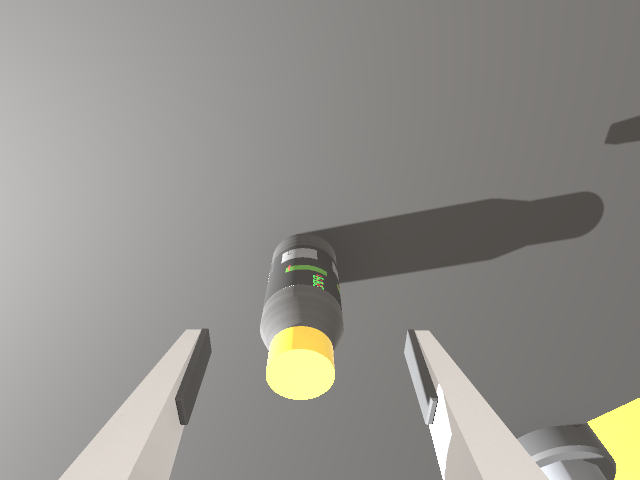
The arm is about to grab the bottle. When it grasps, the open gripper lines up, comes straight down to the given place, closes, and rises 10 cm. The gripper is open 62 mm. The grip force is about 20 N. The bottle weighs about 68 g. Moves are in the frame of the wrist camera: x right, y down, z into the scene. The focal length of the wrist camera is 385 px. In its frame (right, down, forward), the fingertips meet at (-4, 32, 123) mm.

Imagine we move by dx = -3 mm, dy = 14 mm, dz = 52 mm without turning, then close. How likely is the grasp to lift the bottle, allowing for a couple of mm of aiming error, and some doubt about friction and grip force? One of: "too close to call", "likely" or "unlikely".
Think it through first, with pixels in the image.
Open fingertips: (236, 340) and (373, 340)
Their height above the table: 71 mm
Way in: clear.
The fingers overlap it by 21 mm from their tips.
Width at the pads: 32 mm
Once gripped, the pads press on it about 25° from head-on.
Weight: about 68 g
Center of mass: (303, 301), 0 mm horizontally from the middle of where it's gripped
The pads can hold that.
Answer: likely

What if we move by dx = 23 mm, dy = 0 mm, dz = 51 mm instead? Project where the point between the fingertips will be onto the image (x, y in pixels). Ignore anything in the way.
(363, 309)

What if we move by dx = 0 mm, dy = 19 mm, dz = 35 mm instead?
(311, 364)

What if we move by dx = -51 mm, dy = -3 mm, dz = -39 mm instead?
(69, 371)

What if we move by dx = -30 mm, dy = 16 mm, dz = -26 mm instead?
(187, 430)
